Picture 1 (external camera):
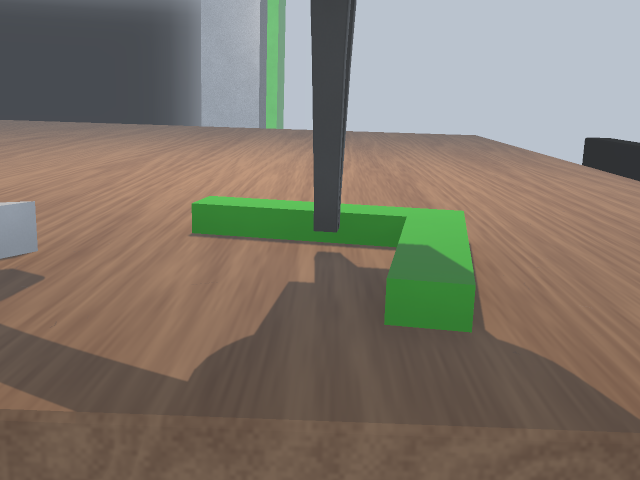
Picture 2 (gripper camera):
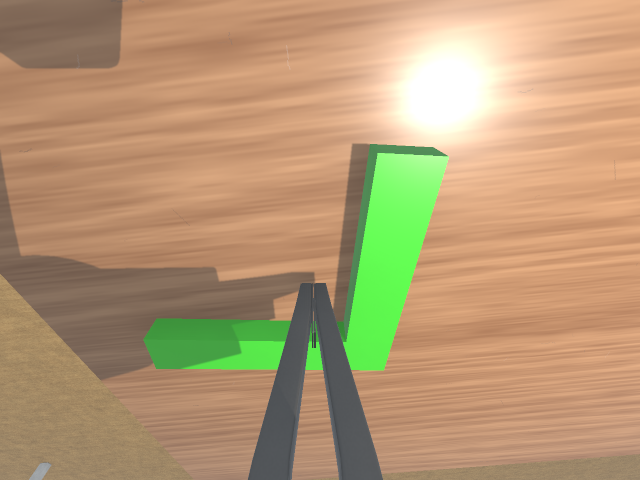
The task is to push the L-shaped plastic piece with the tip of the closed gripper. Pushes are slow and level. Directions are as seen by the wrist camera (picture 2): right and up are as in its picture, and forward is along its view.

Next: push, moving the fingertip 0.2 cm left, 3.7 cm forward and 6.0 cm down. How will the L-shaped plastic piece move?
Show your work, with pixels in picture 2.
The push goes from (313, 290) to (311, 366).
In picture 2, it goes mostly down.
The center of mass is at (315, 312).
The push's line passes through the center of mass.
Pushing down, through the center of mass, slides it with almost no turn.
Answer: It slides along with almost no turn.

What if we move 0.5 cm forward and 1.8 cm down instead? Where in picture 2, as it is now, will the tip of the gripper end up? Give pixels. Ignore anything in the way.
(313, 321)

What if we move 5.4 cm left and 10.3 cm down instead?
(217, 473)
